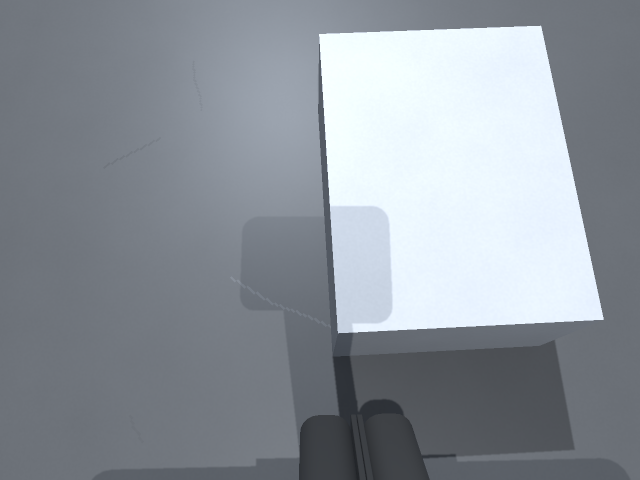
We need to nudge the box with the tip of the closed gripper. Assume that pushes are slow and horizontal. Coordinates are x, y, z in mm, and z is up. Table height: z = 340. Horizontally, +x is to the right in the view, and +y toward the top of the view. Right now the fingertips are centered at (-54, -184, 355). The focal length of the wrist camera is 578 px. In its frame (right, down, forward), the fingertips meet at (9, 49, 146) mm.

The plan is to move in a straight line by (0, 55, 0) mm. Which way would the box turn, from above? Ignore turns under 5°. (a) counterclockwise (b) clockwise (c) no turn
b
